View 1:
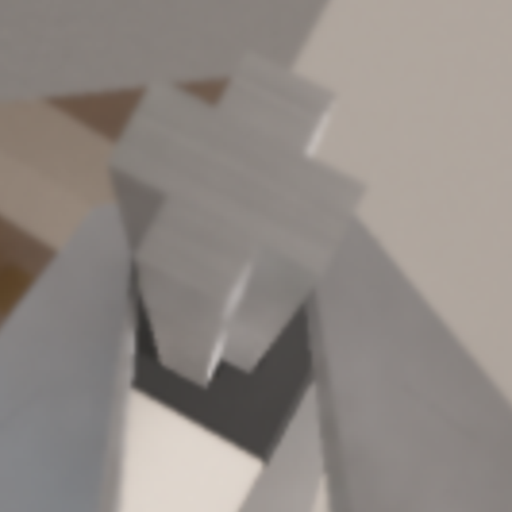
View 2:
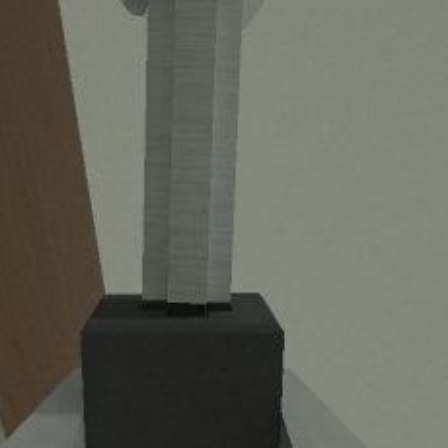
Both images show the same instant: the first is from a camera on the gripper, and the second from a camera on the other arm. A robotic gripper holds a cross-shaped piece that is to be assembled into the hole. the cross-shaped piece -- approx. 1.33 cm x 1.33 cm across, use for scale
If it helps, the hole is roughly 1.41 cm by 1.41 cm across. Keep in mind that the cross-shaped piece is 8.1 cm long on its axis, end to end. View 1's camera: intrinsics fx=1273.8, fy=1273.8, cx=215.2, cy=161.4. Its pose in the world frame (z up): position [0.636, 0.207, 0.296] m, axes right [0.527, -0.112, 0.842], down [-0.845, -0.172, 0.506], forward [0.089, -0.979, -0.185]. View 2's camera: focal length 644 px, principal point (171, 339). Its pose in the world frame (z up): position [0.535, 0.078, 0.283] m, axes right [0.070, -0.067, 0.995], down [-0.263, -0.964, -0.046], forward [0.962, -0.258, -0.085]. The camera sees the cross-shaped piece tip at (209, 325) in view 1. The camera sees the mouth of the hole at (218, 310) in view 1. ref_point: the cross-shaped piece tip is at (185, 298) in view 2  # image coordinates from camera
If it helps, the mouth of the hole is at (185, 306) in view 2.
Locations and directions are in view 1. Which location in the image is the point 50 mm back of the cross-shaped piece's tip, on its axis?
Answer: (221, 260)
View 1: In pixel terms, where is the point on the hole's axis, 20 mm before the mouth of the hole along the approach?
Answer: (207, 305)
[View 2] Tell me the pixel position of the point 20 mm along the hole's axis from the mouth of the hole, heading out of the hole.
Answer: (185, 175)
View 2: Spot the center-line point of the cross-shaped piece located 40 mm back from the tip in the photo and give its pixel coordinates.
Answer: (193, 24)
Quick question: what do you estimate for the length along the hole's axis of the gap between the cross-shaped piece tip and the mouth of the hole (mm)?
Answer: 1.6 mm
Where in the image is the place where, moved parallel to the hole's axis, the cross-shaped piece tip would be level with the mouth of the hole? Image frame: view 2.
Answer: (185, 308)
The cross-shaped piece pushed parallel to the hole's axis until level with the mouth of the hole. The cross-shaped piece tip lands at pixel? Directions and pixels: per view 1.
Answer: (210, 325)
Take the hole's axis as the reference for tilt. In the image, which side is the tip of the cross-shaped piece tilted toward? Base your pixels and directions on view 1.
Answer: Left
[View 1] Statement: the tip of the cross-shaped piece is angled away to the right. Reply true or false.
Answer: false
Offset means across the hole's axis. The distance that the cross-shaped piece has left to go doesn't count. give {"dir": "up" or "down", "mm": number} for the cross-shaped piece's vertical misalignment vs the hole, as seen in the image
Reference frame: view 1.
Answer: {"dir": "down", "mm": 1.7}
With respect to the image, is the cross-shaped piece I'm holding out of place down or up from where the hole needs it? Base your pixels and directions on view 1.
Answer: down
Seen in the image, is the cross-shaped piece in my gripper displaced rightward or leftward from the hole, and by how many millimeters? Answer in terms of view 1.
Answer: Leftward, 1.0 mm
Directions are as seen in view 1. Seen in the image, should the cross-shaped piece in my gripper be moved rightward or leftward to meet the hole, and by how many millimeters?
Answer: Rightward, 1.0 mm
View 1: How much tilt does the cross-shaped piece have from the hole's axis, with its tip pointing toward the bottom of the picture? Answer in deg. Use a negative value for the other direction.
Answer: 5
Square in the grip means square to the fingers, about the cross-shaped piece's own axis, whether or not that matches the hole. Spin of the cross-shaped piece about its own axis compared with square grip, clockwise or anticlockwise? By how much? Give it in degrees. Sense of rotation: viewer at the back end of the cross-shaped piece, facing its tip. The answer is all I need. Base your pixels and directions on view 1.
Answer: clockwise, 29°
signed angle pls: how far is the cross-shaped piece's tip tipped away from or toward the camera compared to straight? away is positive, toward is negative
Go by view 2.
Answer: -7°
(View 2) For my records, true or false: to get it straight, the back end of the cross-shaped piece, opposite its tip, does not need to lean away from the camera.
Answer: True
